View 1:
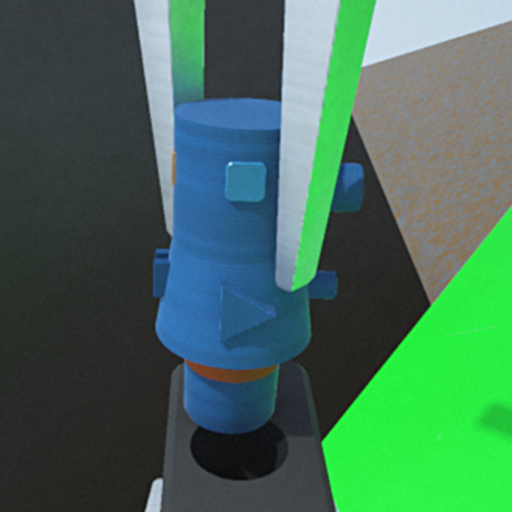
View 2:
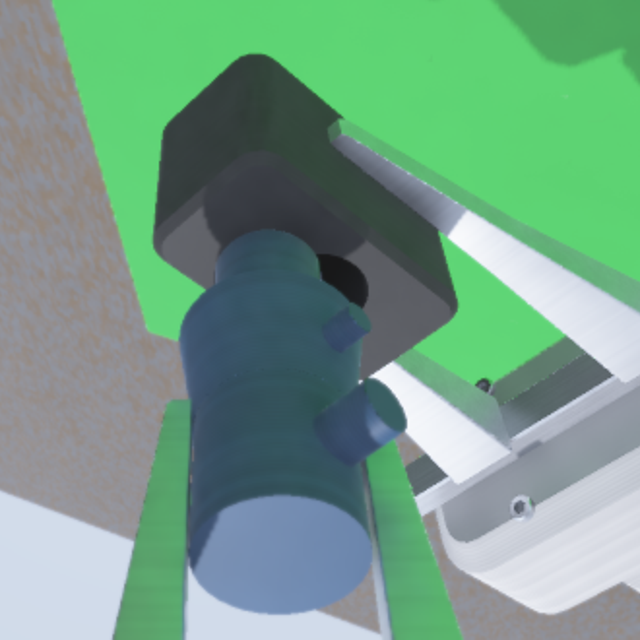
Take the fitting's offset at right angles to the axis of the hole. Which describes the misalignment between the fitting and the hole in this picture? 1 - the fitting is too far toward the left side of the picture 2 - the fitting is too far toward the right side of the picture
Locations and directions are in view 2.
1
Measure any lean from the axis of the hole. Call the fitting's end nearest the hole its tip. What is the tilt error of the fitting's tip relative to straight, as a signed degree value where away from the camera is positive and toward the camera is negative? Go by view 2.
+3°
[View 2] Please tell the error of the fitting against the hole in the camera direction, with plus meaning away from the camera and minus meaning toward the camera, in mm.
-5.7 mm
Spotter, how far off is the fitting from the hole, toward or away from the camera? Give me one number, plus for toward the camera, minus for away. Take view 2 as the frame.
+5.7 mm
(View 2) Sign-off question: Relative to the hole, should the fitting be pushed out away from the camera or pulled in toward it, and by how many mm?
Out away from the camera, 5.7 mm
